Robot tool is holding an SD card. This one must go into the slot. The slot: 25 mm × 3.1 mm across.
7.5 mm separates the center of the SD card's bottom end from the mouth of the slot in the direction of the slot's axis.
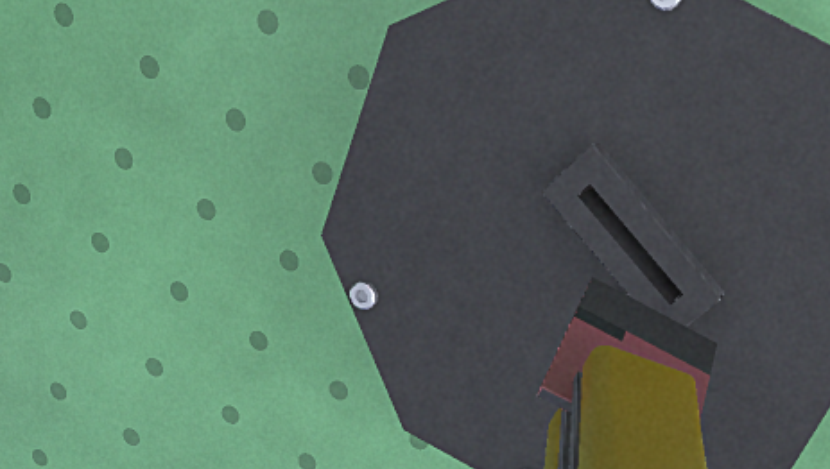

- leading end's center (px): (652, 314)
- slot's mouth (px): (630, 245)
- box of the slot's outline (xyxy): [577, 183, 683, 305]
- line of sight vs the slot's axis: 17 deg
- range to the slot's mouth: 16.8 cm
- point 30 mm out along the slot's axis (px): (582, 282)
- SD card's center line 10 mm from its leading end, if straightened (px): (639, 329)
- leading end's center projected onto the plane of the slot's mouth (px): (661, 303)
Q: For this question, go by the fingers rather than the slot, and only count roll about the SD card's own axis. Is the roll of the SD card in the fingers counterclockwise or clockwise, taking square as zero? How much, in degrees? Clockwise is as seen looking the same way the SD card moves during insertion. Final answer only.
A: 0 deg
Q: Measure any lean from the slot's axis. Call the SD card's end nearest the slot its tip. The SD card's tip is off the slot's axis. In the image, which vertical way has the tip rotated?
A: Up
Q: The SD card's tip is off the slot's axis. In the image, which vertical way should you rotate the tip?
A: Down
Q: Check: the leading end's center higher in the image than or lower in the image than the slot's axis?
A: lower
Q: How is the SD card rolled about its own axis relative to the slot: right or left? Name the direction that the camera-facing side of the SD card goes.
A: left
